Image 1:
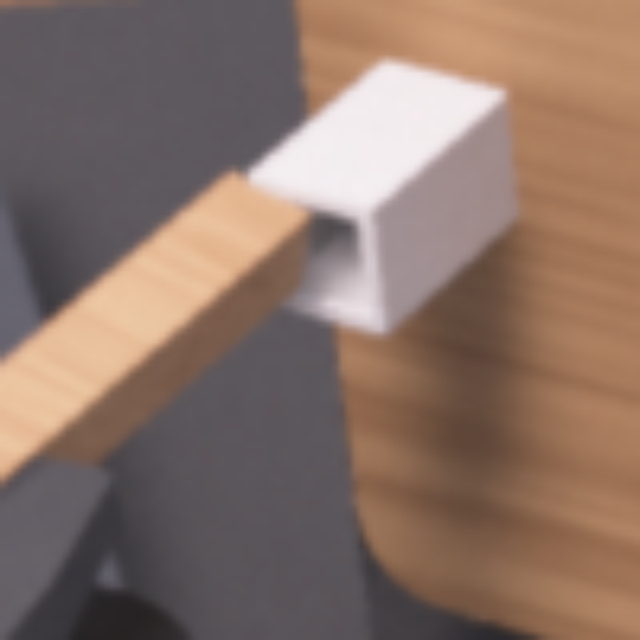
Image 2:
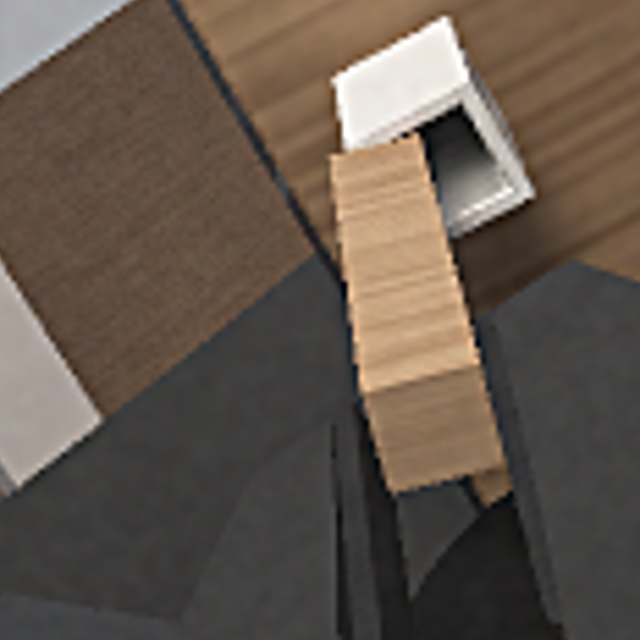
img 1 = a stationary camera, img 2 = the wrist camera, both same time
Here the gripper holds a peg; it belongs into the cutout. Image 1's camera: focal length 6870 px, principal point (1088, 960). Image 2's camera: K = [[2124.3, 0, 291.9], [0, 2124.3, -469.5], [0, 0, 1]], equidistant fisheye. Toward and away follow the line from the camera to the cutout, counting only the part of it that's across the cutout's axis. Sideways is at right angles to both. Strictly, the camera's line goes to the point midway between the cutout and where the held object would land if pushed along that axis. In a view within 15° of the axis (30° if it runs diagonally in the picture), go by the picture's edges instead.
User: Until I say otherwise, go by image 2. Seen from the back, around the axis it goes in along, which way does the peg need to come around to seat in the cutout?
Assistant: Counterclockwise
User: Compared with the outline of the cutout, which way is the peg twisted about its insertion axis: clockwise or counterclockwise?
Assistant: It's twisted clockwise.
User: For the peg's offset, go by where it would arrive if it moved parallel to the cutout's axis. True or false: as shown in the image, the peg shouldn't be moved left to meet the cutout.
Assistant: True
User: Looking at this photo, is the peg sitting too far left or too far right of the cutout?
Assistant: It's sitting too far left.
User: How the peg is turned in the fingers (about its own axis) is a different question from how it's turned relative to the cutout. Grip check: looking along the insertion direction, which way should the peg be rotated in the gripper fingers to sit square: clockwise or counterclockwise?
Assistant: Counterclockwise
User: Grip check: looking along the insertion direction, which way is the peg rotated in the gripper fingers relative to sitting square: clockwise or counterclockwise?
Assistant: Clockwise
